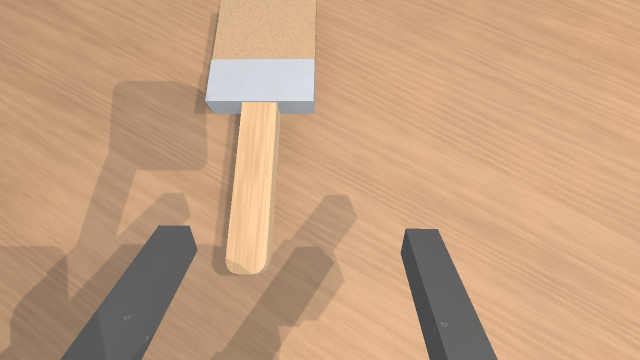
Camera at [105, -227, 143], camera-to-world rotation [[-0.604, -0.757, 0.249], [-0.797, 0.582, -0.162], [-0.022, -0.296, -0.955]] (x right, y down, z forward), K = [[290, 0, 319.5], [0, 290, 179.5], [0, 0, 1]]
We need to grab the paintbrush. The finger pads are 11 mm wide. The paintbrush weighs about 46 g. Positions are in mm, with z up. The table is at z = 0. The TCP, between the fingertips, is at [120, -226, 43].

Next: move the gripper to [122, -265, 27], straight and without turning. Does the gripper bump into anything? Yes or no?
No
